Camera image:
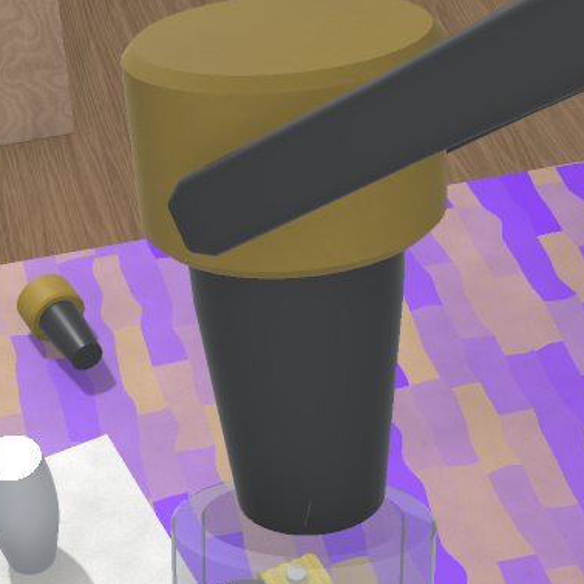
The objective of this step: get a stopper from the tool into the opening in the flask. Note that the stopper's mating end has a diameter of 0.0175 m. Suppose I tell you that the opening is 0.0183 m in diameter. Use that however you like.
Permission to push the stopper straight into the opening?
No. Tilt the stopper's tail end 3.8° right and 12.3° farther from the camera, pivoting on its tip. Move the stopper 1 mm left and 2 mm closer to the camera. Then push it straight in.
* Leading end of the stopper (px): (311, 493)
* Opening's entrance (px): (303, 516)
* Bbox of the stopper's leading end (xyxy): [238, 454, 385, 535]
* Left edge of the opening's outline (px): (201, 514)
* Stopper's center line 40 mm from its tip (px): (282, 52)
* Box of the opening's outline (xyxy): [201, 480, 405, 557]
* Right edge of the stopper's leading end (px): (385, 490)
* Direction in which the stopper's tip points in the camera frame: [0.09, 0.85, 0.52]
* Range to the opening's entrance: 12.6 cm
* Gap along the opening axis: 2 mm
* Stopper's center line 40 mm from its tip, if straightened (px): (317, 32)
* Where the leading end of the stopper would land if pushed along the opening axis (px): (311, 509)
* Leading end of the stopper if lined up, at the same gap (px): (303, 499)
